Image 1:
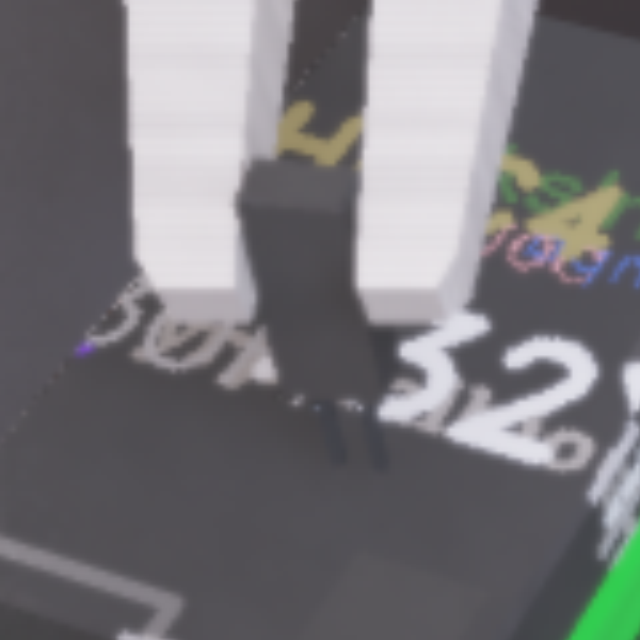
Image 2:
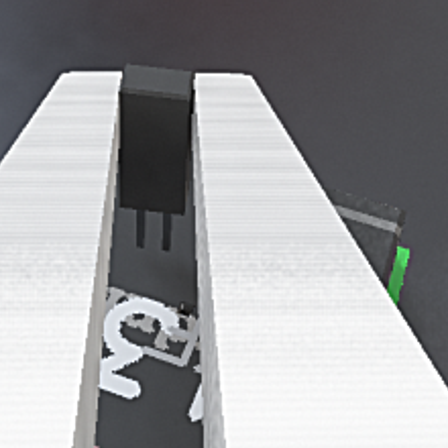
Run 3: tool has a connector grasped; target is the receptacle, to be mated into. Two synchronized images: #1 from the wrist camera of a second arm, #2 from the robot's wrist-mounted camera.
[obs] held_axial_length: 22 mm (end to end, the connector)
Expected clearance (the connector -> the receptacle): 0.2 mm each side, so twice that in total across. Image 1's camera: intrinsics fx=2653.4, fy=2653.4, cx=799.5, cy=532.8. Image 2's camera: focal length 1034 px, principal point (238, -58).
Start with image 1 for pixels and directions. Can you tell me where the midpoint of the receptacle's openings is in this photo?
(306, 398)

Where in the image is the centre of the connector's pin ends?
(360, 464)

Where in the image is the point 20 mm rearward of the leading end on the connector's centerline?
(302, 206)

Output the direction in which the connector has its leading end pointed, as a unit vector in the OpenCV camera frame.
[0.03, 0.66, 0.75]

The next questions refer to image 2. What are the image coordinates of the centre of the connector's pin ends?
(153, 246)

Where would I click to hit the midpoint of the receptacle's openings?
(198, 313)

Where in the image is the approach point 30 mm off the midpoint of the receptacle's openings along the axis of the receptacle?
(213, 72)

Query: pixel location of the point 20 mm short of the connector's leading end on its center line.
(157, 95)

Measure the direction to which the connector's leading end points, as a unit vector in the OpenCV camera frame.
[-0.06, 0.82, 0.57]

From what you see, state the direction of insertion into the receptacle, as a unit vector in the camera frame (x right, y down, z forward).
[-0.06, 0.82, 0.57]

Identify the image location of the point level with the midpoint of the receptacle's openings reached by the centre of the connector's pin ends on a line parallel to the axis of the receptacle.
(153, 255)

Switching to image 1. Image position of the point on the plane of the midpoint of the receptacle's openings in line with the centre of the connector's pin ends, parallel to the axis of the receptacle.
(363, 479)

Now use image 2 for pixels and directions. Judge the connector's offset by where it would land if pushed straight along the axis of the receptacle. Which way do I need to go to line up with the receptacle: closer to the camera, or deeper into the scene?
Closer to the camera.

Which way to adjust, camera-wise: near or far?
Near.

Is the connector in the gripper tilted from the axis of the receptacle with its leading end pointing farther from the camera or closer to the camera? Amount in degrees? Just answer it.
0°

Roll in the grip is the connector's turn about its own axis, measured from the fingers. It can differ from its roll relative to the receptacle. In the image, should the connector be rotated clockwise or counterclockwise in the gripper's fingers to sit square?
counterclockwise

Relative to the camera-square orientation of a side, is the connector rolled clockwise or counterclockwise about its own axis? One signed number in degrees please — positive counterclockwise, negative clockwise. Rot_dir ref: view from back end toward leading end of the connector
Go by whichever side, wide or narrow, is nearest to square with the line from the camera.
-9

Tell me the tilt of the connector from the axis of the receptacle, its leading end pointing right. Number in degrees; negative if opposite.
0

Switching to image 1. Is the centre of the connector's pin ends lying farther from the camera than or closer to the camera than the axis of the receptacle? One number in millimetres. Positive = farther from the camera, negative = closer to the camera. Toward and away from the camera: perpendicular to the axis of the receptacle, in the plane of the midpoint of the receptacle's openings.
-7.6

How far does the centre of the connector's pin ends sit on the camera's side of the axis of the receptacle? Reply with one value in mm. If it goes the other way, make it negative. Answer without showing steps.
7.6

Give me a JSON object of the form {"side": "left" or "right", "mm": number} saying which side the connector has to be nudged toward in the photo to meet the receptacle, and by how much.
{"side": "left", "mm": 2.2}

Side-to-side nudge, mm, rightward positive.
-2.2 mm
